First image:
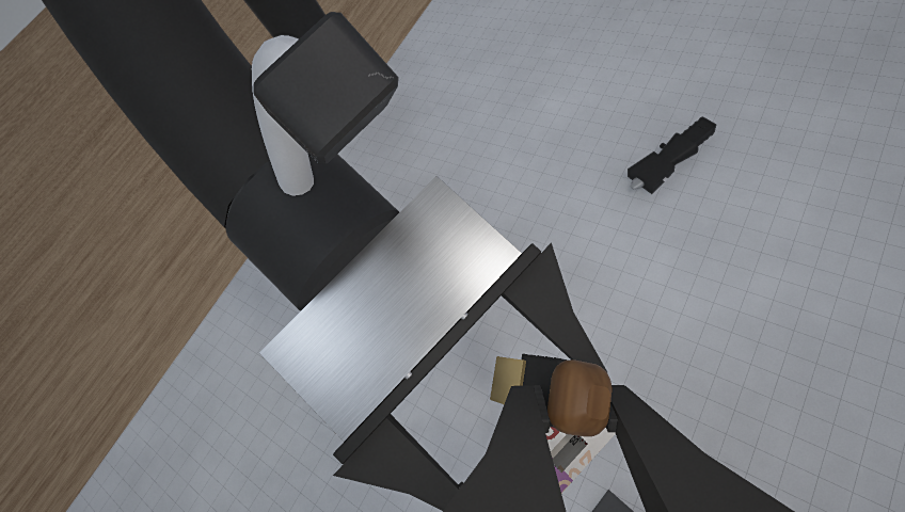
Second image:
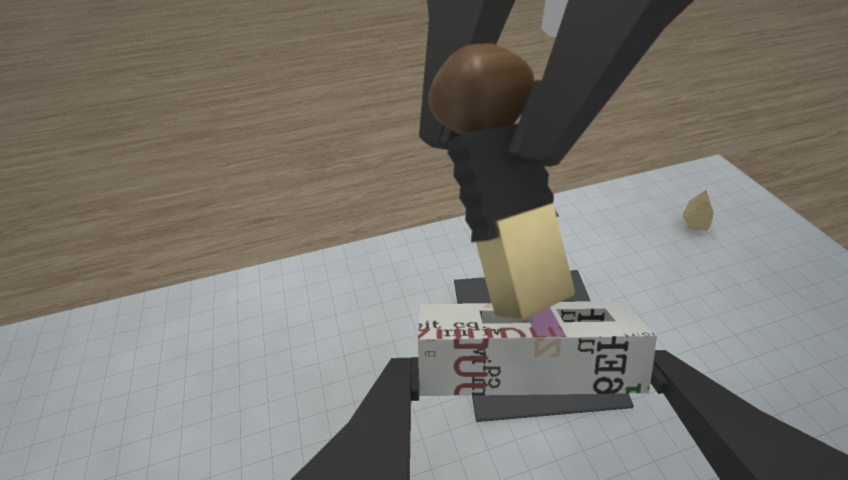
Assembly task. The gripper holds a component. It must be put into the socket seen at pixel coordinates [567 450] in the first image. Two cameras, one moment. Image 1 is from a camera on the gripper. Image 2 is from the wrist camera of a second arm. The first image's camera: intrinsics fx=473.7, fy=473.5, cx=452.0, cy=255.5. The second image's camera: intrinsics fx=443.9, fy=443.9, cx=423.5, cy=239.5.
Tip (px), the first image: (503, 379)
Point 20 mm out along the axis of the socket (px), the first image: (583, 466)
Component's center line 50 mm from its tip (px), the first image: (592, 401)
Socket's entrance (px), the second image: (506, 316)
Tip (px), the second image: (535, 305)
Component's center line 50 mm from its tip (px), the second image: (473, 63)
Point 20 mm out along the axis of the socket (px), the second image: (507, 256)
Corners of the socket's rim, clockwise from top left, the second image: (479, 310), (528, 309), (534, 322), (482, 323)
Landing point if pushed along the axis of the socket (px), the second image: (530, 406)
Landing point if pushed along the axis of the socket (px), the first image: (493, 370)
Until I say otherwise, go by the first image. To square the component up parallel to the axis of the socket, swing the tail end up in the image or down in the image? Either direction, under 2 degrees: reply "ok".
ok
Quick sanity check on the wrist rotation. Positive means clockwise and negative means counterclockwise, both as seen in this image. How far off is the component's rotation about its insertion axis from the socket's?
-33.9°
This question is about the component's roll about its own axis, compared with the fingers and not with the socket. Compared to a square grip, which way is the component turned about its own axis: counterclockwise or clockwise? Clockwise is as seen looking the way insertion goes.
Clockwise
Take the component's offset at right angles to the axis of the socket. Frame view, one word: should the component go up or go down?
down
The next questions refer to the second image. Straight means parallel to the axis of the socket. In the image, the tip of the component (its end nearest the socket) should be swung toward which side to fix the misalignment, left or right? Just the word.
left
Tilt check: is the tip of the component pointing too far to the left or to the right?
right
